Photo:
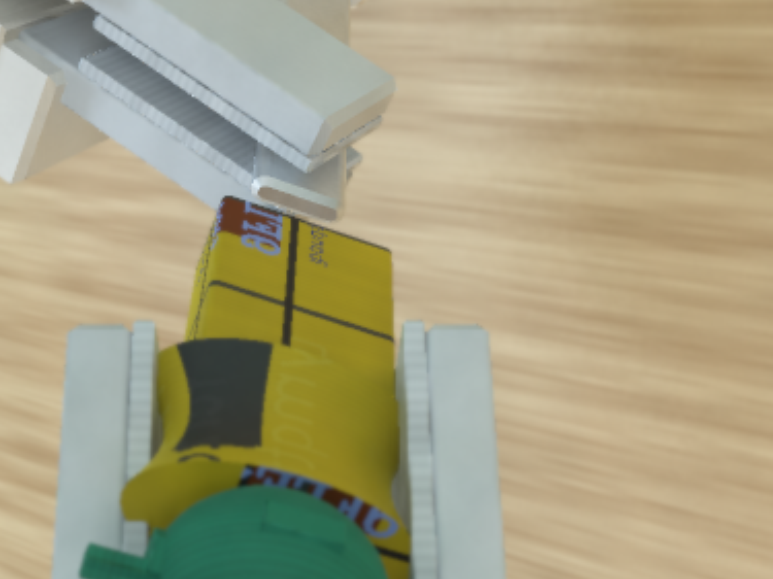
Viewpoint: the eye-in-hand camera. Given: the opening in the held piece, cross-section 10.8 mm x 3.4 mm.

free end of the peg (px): (297, 203)
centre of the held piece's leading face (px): (293, 260)
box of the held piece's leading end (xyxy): [194, 191, 394, 325]
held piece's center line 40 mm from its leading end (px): (272, 551)
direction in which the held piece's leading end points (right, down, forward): [0.02, -0.63, 0.78]
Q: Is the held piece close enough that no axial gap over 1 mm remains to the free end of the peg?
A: no
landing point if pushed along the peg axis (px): (301, 156)
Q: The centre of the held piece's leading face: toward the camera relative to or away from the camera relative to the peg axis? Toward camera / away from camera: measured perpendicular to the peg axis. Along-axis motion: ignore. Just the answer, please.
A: toward
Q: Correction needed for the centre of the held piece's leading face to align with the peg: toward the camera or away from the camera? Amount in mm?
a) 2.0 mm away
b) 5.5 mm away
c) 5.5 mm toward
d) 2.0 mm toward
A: b
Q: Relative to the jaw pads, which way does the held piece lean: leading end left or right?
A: right
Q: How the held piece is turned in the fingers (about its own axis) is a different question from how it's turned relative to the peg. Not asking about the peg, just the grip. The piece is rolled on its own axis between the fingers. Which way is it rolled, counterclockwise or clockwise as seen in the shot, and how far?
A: Clockwise, 19°
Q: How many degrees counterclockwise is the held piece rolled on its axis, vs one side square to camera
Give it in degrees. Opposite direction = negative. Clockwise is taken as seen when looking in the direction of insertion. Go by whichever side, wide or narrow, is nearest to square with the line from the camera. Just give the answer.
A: -16
